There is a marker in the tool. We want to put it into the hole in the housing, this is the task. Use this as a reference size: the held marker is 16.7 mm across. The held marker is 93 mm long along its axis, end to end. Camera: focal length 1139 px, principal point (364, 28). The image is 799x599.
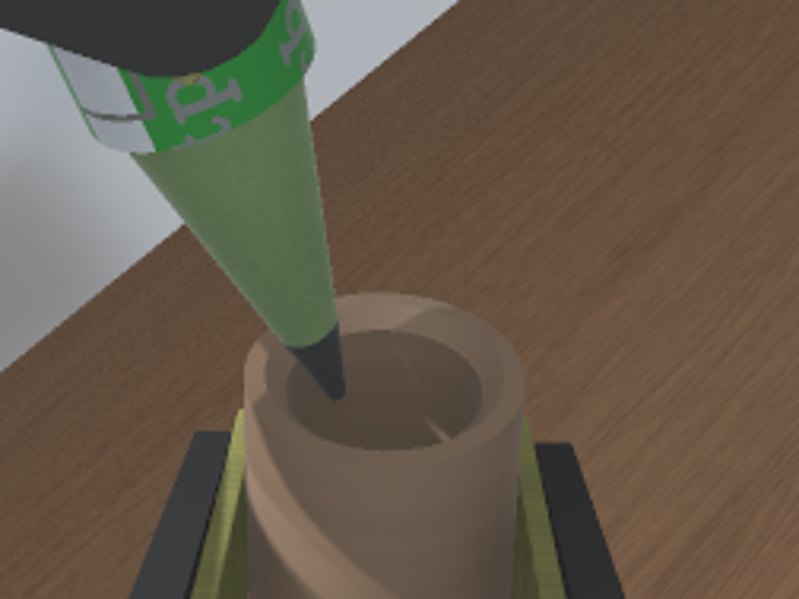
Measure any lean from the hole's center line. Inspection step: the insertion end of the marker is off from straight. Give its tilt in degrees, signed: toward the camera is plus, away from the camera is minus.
-10°
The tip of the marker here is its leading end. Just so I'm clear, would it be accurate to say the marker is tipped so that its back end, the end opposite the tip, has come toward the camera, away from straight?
Yes
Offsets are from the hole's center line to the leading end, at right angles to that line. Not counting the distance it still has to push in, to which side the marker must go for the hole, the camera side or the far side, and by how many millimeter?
To the far side, 6 mm.
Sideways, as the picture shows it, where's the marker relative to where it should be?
Too far left
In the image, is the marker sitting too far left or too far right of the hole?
Left
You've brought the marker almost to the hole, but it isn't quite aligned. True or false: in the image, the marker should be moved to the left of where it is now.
False
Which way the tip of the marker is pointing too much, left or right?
It points too much to the right.
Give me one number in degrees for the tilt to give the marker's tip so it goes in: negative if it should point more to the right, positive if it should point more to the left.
+17°
